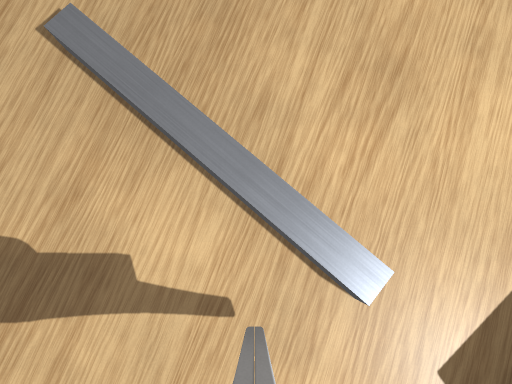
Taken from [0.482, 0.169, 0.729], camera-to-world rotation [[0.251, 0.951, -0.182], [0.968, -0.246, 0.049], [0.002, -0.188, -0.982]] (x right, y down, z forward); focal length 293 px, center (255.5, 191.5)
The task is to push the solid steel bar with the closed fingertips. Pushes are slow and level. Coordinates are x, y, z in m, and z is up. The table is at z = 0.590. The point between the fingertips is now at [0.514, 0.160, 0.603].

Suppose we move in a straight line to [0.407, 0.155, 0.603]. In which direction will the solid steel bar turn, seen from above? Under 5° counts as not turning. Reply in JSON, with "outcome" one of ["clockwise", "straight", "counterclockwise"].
{"outcome": "straight"}

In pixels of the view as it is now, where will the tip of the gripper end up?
[187, 96]
